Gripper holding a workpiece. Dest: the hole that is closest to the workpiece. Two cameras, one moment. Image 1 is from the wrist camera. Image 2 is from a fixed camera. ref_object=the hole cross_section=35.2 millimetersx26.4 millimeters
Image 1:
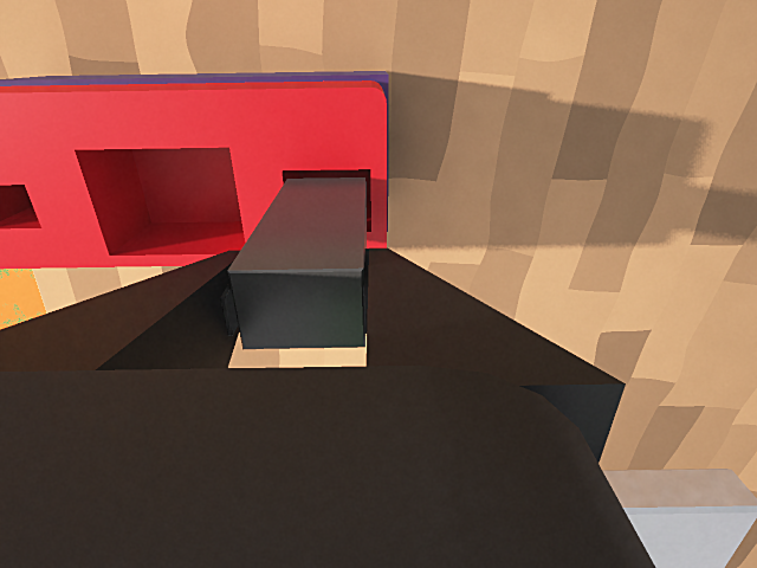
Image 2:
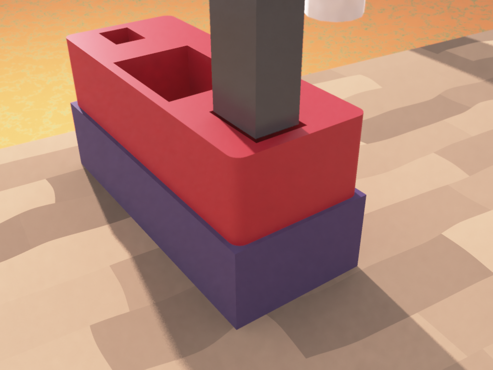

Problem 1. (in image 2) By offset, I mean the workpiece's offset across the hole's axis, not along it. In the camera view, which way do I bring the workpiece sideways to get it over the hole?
To the right
